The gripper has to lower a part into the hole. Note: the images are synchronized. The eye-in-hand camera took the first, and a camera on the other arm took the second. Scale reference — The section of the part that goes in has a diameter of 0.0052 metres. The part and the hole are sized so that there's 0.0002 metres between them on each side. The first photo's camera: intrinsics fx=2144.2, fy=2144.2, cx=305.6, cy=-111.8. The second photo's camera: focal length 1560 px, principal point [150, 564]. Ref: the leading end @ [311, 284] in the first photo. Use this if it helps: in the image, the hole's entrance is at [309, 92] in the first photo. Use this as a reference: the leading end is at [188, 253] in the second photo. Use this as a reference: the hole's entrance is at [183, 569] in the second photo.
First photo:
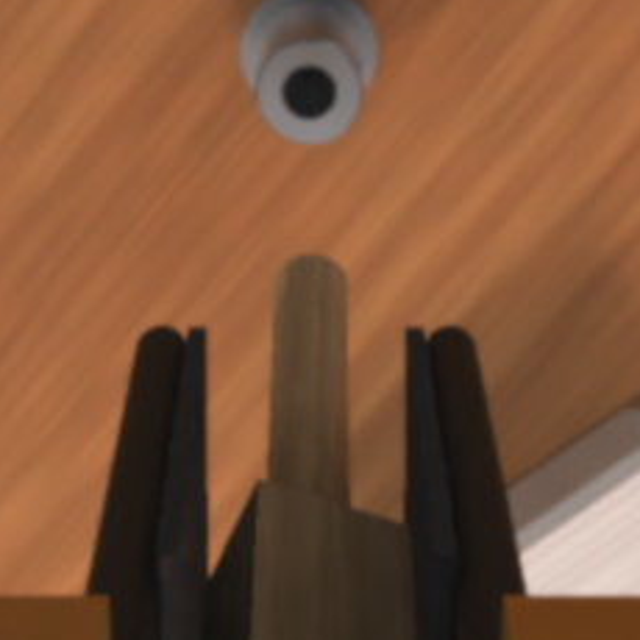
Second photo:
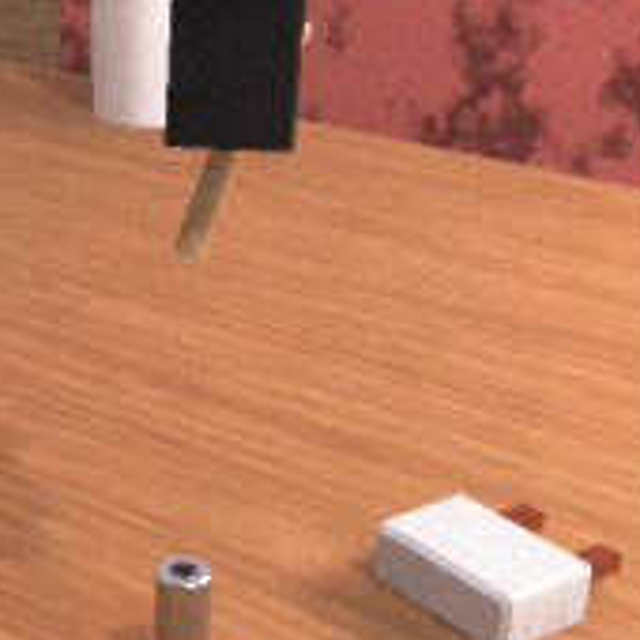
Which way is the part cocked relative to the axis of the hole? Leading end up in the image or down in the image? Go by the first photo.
Up
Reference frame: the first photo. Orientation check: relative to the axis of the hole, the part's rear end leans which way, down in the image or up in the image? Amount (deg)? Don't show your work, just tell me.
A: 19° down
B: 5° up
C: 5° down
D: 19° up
A
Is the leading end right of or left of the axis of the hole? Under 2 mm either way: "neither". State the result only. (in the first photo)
neither
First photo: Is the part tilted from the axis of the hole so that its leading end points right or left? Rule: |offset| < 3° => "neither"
neither
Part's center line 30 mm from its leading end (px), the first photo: [306, 589]
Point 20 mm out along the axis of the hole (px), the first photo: [309, 140]
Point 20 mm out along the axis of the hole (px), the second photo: [184, 475]
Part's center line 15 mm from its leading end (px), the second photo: [218, 171]
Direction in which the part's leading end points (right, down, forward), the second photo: [-0.32, 0.81, 0.49]
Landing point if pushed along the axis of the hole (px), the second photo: [183, 569]
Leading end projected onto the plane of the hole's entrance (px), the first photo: [309, 93]
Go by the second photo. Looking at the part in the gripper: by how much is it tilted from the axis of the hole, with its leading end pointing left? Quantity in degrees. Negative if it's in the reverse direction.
19
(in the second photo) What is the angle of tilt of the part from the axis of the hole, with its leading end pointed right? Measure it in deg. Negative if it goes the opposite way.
-19
